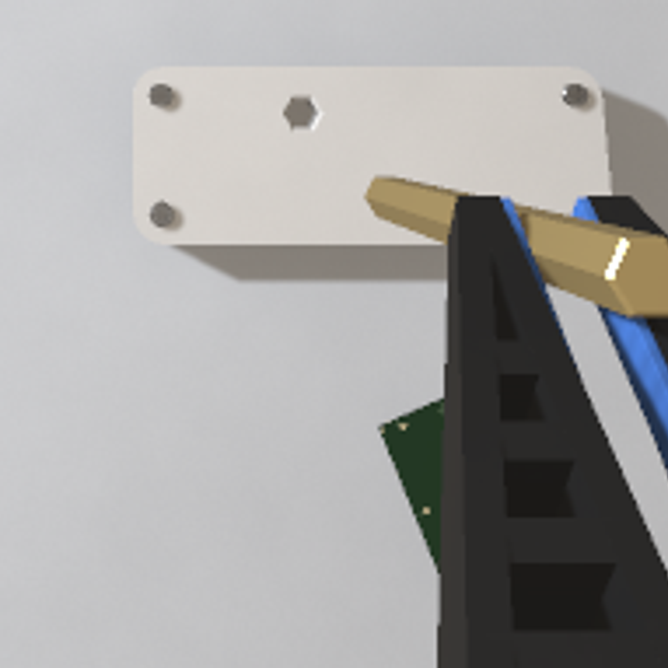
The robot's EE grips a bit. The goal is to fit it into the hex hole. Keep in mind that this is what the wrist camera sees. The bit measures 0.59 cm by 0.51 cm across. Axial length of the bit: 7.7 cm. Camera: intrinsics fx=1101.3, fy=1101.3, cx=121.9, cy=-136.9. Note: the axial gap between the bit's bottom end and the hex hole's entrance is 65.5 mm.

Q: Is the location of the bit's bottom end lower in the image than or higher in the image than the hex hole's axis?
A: Lower
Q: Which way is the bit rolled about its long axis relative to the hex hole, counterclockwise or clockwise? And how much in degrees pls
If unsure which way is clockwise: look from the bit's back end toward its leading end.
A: 0°
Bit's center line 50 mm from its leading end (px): x=513, y=235
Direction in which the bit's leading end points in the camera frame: [0.00, 0.22, 0.97]
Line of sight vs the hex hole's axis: 9°
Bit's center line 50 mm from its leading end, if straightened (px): x=513, y=235
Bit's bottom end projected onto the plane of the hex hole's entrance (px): x=306, y=172
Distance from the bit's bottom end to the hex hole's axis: 11 mm
